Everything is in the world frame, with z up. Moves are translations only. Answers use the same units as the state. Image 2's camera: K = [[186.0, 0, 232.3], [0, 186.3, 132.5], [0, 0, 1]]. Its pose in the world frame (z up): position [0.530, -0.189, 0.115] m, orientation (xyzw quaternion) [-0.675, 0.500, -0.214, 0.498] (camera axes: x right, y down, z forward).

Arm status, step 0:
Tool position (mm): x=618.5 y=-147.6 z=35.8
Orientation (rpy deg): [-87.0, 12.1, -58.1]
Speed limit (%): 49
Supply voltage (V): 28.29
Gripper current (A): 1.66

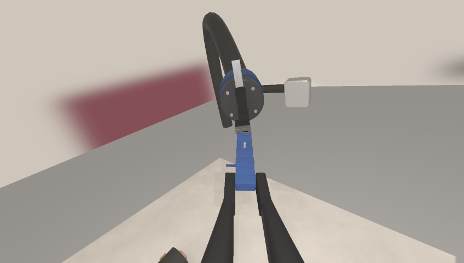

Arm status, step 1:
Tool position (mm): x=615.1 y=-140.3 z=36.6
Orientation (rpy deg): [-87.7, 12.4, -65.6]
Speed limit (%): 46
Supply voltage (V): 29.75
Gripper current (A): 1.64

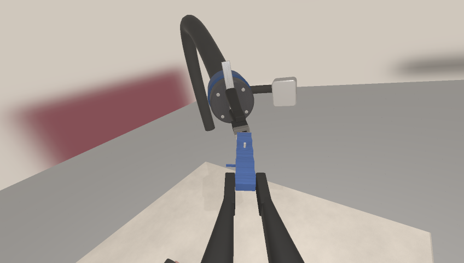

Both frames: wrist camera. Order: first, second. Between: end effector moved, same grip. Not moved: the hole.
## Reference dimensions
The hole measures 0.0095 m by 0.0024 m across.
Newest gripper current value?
1.64 A
